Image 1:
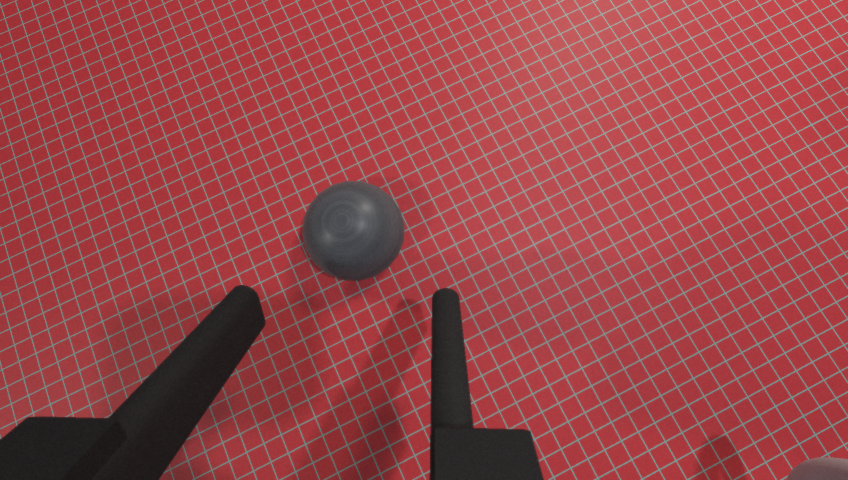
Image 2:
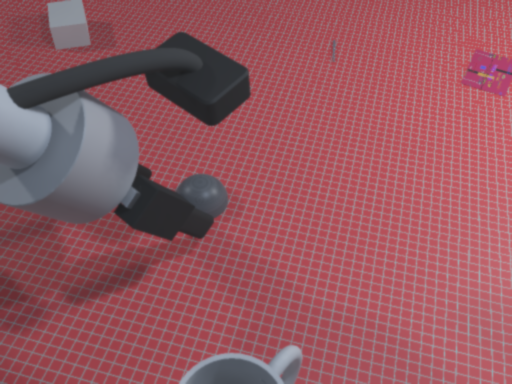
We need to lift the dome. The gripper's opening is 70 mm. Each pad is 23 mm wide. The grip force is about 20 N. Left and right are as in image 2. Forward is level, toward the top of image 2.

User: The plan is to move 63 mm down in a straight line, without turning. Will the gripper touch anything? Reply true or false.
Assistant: true
